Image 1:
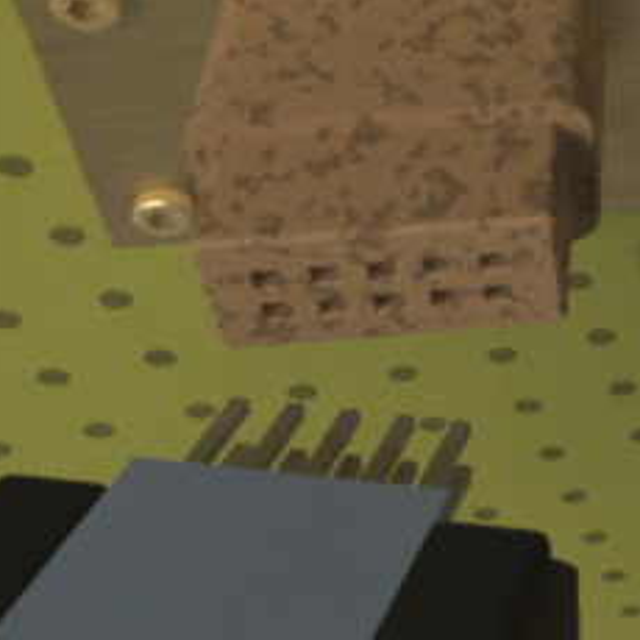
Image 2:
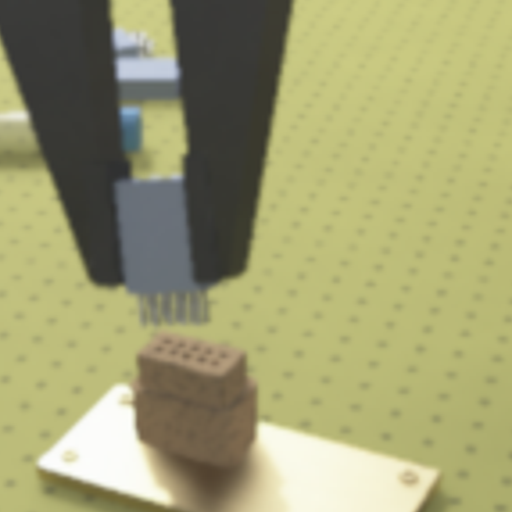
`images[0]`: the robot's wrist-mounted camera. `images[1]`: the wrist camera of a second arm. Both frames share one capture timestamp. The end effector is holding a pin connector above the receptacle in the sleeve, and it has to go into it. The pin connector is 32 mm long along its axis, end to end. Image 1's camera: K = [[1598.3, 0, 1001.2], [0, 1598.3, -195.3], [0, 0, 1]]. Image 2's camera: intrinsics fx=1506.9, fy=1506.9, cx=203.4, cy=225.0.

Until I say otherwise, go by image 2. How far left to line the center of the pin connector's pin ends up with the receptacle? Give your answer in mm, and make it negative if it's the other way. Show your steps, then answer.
Tip at (175, 324), receptacle at (191, 352)
Gap along the axis ≈ 8.6 mm
Pushed straight in, it lands at (177, 358)
Its miss has a component of 13.6 px left
Scale that way ≈ 4.54 px/mm
Offset = 13.6 / 4.54 = 3.0 mm
Final answer: -3.0

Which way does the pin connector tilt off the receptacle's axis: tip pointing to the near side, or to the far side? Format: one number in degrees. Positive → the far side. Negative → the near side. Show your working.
If it were straight, the pin connector would be seen about 59° from end-on
It's seen about 83° from end-on
Its rear end leans 83 - 59 = 24° to the far side, so its tip points to the near side
Final answer: -24

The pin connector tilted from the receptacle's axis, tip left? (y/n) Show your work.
Tip at (175, 324)
30 mm back along its center line: (161, 187)
If it were straight, that would be at (167, 201)
The difference has a component of 4.9 px left
At about 4.72 px/mm, that's 4.9 / 4.72 = 1.0 mm
Its rear end leans asin(1.0 / 30) = 2° that way, so its tip points right
Final answer: no

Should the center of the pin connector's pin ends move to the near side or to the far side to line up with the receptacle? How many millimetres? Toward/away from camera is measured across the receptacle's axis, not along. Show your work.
Image 2: tip at (175, 324), receptacle at (191, 352)
Image 1: tip at (352, 438), receptacle at (387, 287)
Let g be the gap along the axis, d the offset away from image 2's camera, and s the offset to the right in image 2
s ≈ -3.0 mm
In image 2 it looks 6.1 mm out along the axis: 0.85 g + 0.53 d = 6.1
In image 1 it looks 9.1 mm out along the axis: 0.82 g - 0.41 d - 0.39 s = 9.1
Solving: g = 8.6 mm, d = -2.2 mm
Final answer: 2.2 mm to the far side
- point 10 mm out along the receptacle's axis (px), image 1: (366, 428)
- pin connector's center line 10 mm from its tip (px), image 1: (275, 560)
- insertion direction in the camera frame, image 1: [-0.16, -0.63, 0.76]
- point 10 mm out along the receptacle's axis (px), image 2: (188, 313)
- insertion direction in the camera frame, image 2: [0.05, 0.89, 0.46]
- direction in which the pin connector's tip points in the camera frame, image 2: [0.10, 0.99, 0.05]
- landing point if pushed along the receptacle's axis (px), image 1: (371, 319)
